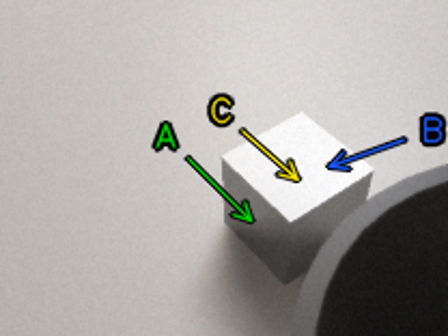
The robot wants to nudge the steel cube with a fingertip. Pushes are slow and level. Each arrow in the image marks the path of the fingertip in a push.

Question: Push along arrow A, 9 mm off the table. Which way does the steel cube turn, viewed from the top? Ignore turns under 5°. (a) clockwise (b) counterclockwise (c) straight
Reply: b
